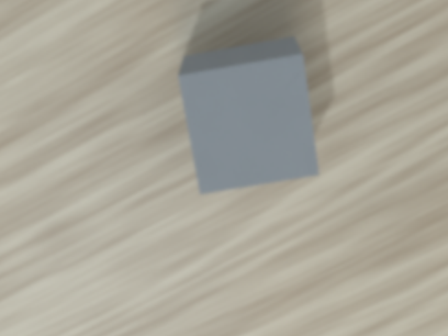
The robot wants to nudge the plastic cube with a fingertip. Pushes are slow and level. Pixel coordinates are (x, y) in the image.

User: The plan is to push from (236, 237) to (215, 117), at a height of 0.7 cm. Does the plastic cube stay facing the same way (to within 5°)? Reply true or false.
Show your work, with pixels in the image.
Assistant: In the image, it goes mostly up.
The center of mass is at (248, 113). Projected to the push's height, it's at (247, 105).
The push's line passes left of the center of mass.
Pushing up, left of the center of mass, turns it clockwise.
Answer: false
